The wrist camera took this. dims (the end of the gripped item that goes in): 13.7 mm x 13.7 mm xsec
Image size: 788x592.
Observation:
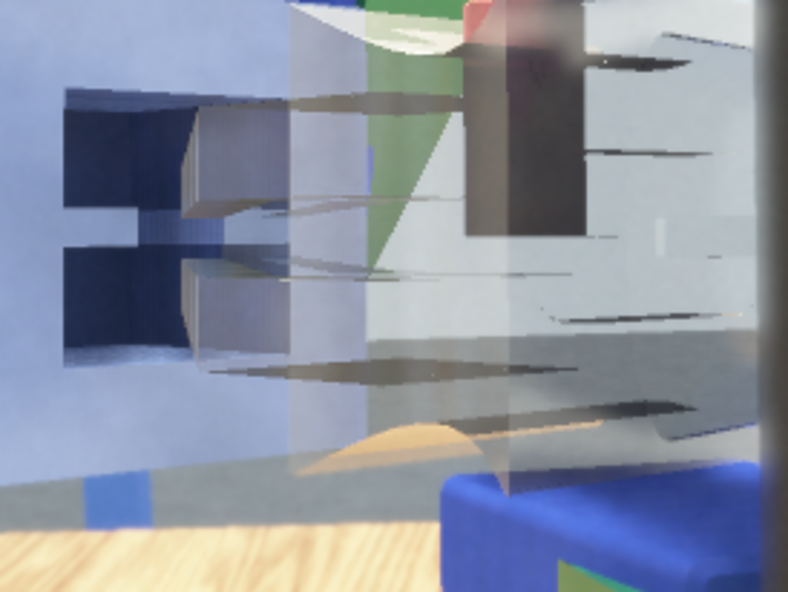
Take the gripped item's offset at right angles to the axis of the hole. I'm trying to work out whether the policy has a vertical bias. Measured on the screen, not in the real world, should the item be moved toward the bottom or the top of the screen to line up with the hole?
Top
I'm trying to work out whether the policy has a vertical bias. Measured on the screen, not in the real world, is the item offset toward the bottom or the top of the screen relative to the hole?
Bottom
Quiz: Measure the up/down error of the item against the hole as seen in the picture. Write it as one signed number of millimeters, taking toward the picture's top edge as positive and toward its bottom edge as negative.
-1 mm
